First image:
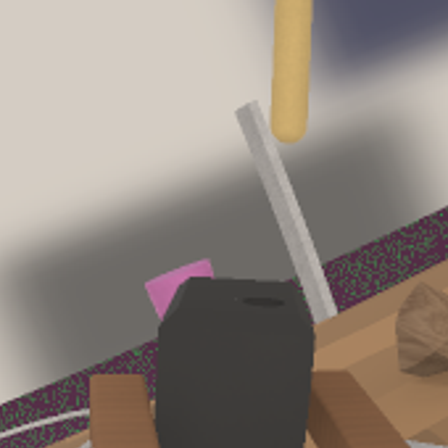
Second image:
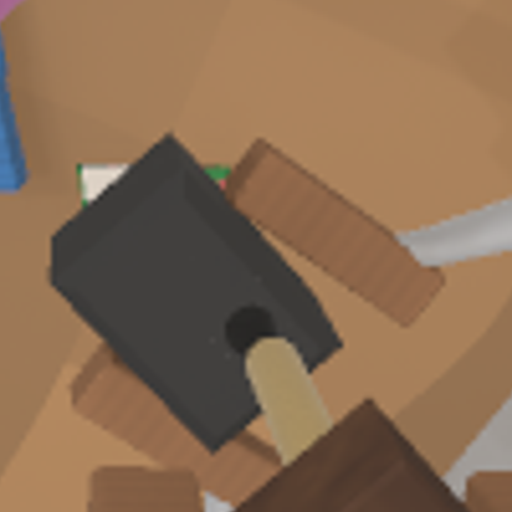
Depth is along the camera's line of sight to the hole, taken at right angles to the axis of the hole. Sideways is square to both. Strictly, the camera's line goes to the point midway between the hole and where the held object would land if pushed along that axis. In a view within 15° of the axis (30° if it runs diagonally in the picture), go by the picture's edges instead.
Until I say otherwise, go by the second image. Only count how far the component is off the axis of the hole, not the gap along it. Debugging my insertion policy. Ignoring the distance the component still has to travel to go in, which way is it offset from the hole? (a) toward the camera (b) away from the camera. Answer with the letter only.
a
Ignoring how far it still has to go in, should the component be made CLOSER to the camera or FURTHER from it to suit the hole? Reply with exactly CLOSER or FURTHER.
FURTHER
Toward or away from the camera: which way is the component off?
Toward the camera
